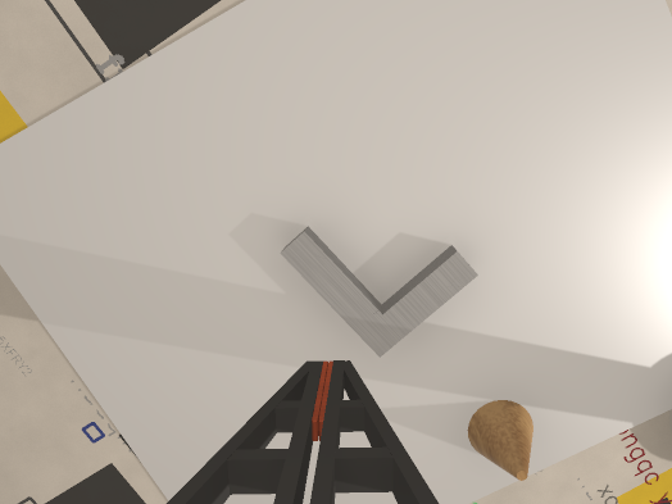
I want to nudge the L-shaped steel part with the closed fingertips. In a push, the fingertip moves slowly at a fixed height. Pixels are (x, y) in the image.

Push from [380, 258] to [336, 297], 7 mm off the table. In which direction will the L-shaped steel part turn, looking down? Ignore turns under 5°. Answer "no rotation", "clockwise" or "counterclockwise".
counterclockwise
